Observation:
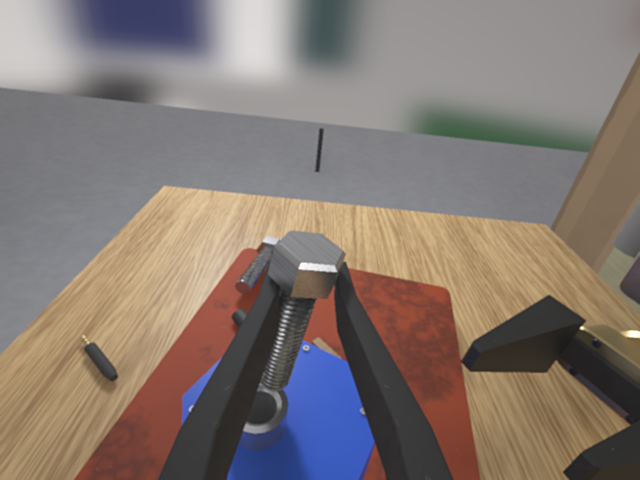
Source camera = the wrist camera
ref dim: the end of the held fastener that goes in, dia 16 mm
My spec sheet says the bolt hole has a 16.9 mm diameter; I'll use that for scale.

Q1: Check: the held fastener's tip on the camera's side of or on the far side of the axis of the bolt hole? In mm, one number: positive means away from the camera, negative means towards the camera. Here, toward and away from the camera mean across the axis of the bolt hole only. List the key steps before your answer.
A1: Leading end at [273, 378], bolt hole at [258, 404]
Gap along the axis ≈ 2.9 mm
Pushed straight in, it lands at [273, 381]
Its miss has a component of 22.4 px away from the camera
Scale that way ≈ 1.86 px/mm
Offset = 22.4 / 1.86 = 12.0 mm
=> 12.0
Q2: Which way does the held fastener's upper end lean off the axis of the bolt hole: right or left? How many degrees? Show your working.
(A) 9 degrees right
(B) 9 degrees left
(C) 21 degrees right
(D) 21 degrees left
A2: Leading end at [273, 378]
50 mm back along its center line: [296, 300]
If it were straight, that would be at [277, 299]
The difference has a component of 19.1 px right
At about 2.42 px/mm, that's 19.1 / 2.42 = 7.9 mm
Its upper end leans asin(7.9 / 50) = 9° that way, so its leading end points left
=> A
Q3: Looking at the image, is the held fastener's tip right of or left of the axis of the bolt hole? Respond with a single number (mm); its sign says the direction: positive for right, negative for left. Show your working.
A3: Leading end at [273, 378], bolt hole at [258, 404]
Gap along the axis ≈ 2.9 mm
Pushed straight in, it lands at [273, 381]
Its miss has a component of 13.6 px right
Scale that way ≈ 2.13 px/mm
Offset = 13.6 / 2.13 = 6.4 mm
=> 6.4
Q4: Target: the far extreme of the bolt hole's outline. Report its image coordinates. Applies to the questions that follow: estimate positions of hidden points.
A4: [259, 388]
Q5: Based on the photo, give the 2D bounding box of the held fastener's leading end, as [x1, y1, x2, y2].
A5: [258, 365, 288, 391]
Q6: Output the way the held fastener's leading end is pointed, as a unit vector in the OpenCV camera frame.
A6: [-0.26, 0.83, 0.50]
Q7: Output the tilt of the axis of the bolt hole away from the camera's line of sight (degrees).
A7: 34
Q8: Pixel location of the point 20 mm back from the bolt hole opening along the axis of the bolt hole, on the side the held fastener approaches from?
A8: [259, 376]
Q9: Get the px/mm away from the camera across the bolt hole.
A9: 2.0
